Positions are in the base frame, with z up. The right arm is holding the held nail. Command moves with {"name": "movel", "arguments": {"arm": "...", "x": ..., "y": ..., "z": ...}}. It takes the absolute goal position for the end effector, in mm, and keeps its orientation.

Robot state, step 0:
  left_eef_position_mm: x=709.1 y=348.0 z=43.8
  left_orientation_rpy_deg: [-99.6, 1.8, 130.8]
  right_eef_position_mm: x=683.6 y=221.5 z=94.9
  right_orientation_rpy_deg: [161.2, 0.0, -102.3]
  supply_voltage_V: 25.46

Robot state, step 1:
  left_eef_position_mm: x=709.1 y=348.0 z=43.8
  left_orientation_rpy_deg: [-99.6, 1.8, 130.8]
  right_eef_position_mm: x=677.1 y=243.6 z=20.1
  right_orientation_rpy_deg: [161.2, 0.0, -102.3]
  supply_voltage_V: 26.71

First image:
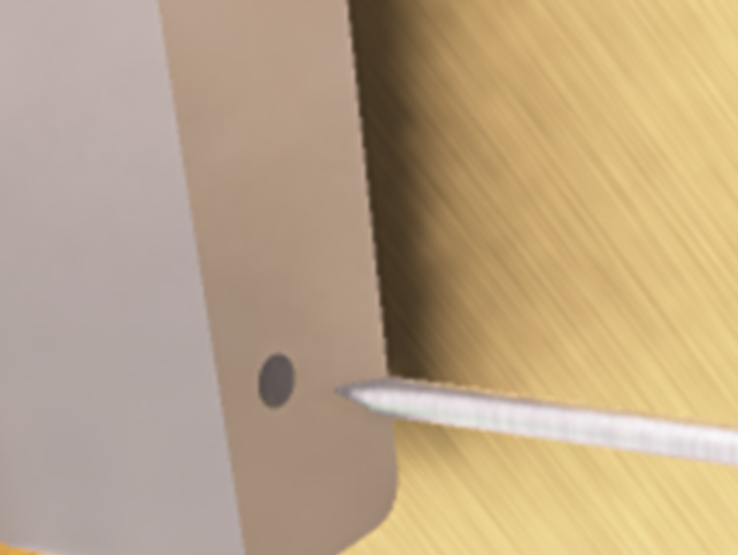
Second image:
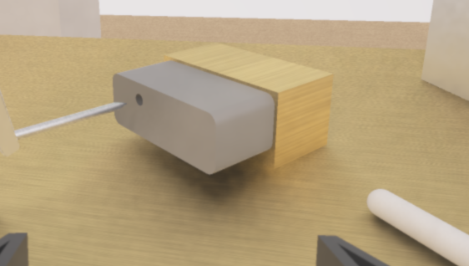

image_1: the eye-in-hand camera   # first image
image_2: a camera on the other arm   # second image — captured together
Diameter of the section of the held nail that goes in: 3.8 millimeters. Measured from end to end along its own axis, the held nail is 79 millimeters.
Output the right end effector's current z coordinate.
20.1
